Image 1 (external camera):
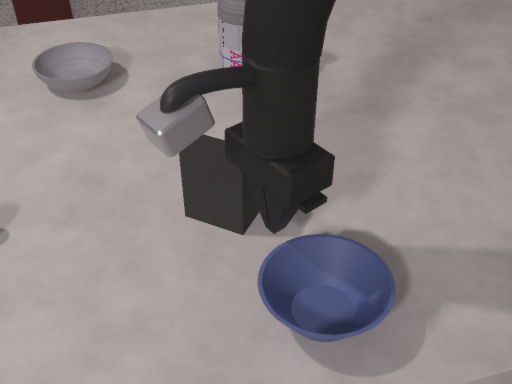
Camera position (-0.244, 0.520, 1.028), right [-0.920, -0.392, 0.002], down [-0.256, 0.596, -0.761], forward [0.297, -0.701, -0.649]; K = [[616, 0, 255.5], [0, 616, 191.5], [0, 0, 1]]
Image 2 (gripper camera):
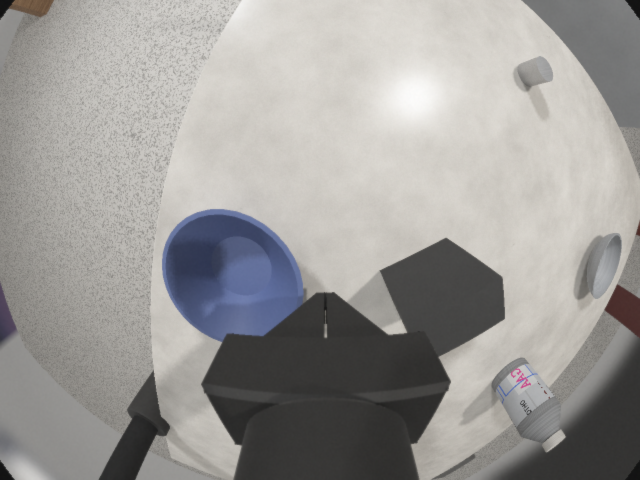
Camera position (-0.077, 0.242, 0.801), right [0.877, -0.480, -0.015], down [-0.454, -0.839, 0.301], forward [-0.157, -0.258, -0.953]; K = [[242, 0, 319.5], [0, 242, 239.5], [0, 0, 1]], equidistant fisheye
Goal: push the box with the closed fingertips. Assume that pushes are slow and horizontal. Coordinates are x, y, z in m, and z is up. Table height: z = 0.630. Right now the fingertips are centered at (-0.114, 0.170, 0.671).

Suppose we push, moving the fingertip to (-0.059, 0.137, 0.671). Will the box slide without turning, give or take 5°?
Yes

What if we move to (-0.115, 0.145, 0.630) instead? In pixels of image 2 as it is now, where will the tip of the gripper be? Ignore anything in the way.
(338, 297)

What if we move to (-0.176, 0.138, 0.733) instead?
(257, 431)

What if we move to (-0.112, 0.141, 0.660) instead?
(347, 321)

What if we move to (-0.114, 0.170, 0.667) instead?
(325, 296)

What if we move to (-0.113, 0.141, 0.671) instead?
(347, 331)

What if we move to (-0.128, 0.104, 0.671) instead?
(349, 369)

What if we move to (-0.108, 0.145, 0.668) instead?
(350, 321)

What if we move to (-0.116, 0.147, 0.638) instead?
(336, 301)
